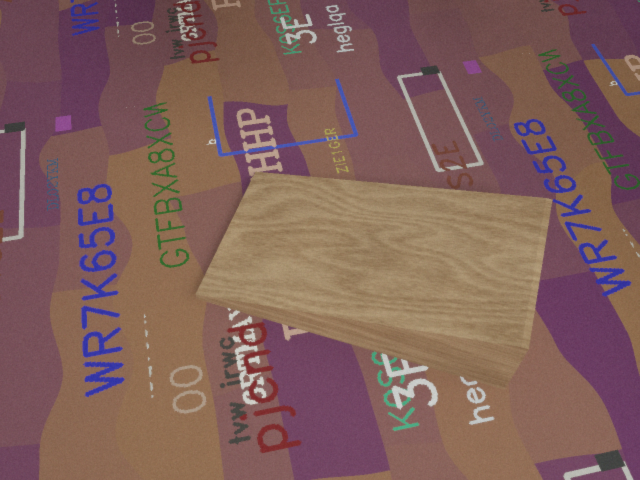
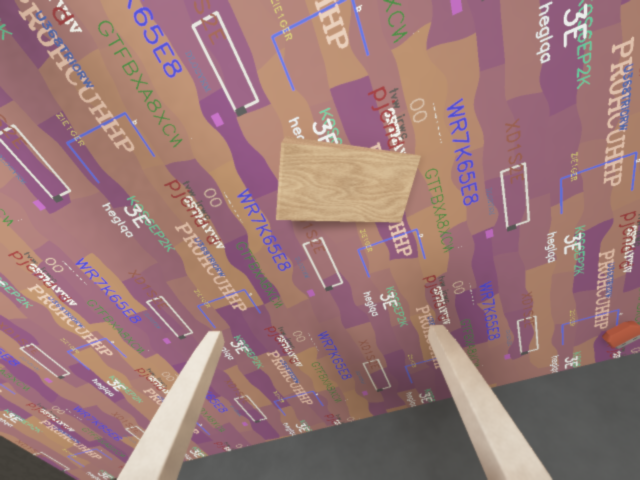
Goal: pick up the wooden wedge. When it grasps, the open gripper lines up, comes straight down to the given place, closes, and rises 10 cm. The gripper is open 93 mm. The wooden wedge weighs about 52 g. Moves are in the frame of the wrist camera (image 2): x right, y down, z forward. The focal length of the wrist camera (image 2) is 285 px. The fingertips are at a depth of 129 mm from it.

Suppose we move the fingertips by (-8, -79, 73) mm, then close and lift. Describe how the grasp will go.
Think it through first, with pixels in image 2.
Open fingertips: (247, 191) and (378, 186)
Their height above the table: 25 mm
Way in: clear.
The fingers overlap it by 2 mm from their tips.
They meet a corner or a slope.
That's too steep for friction to hold.
Answer: It slips out of the fingers as they lift.

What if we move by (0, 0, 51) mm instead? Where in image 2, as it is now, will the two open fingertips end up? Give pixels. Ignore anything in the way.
(250, 309) and (397, 304)

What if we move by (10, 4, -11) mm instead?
(238, 356) and (463, 350)
